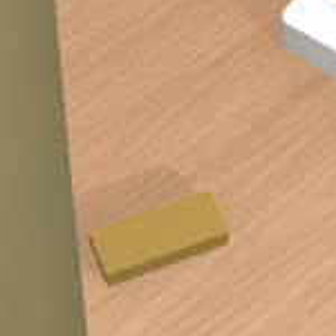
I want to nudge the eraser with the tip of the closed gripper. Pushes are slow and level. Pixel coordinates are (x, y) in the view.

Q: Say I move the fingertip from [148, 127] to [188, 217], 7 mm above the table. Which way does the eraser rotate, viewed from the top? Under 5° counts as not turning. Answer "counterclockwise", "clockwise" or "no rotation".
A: clockwise
